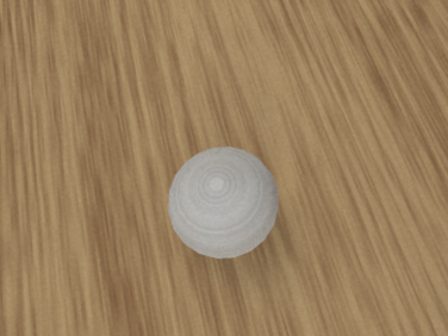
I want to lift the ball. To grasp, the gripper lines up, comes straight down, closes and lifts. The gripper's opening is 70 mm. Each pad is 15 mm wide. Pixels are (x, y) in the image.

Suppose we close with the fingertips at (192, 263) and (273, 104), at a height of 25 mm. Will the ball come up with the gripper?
Yes
